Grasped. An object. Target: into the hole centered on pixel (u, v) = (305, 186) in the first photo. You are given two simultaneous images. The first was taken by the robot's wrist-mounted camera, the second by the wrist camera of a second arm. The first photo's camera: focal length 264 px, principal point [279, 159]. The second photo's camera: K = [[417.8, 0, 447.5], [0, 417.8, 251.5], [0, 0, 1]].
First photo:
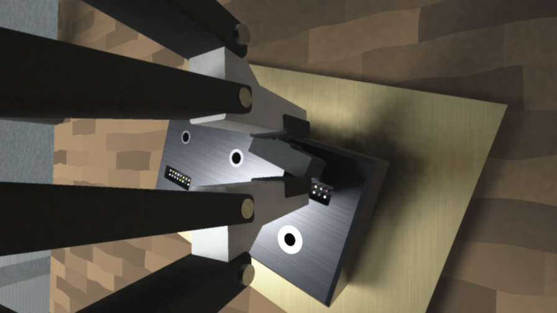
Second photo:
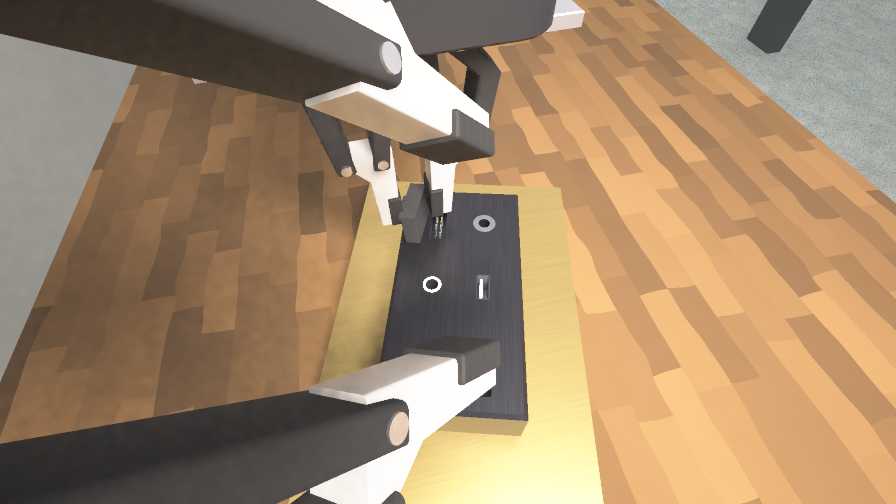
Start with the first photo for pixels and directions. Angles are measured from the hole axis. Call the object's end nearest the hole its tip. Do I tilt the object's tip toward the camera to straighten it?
Yes.
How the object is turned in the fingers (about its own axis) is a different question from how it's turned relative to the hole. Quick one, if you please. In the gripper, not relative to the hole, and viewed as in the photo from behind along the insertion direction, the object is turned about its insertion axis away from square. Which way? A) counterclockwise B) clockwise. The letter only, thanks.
B
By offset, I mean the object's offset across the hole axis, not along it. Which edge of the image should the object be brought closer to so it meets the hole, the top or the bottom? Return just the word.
bottom
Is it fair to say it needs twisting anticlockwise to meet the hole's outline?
Yes
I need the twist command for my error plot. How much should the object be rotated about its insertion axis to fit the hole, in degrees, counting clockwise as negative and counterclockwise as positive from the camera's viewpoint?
6°
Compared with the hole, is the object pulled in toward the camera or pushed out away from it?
Pushed out
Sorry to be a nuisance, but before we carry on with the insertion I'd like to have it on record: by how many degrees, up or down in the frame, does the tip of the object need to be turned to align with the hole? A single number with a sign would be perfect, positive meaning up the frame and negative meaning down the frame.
+3°
